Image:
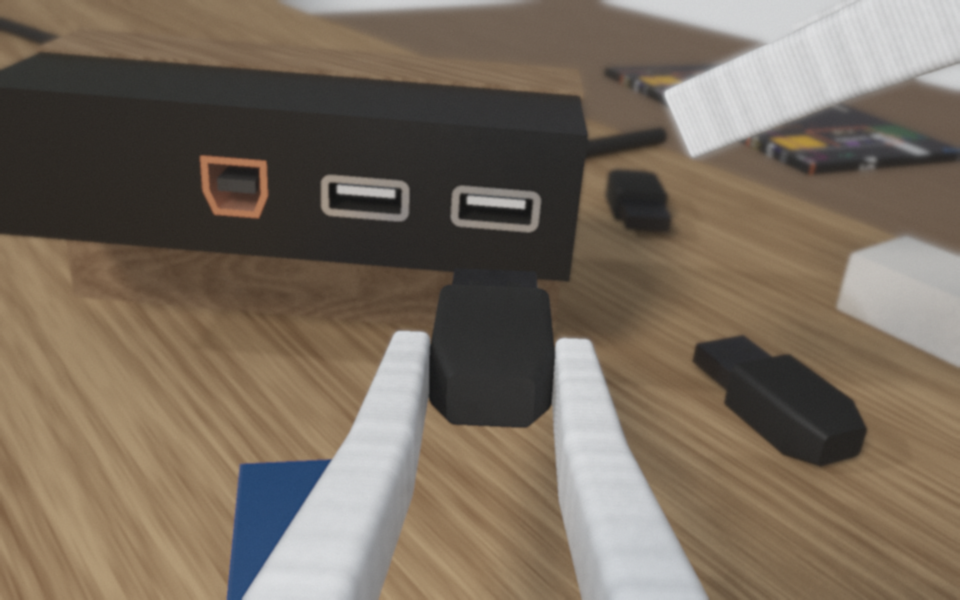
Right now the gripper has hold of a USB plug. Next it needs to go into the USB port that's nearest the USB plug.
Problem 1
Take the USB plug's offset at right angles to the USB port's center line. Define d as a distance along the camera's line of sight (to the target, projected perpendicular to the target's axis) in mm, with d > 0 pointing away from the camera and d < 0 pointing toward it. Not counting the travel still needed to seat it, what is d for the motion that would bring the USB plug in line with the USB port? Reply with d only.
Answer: -2.6

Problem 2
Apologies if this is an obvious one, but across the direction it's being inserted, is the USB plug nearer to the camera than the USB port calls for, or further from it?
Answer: further

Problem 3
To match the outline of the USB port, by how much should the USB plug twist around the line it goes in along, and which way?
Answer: Clockwise, 2°.

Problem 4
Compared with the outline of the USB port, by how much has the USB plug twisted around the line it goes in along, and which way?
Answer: Anticlockwise, 2°.

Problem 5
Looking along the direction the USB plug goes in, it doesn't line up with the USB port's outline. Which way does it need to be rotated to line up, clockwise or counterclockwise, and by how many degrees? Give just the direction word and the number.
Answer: clockwise 2

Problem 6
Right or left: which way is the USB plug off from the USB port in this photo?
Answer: It's off to the right.

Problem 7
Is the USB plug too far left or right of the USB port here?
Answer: right

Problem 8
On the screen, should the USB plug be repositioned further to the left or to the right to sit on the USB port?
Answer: It should be repositioned further to the left.

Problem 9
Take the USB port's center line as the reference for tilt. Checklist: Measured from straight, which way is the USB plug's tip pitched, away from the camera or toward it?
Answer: The tip is pitched 4° away from the camera.

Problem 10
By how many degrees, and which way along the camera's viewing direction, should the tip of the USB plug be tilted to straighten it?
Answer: 4° toward the camera
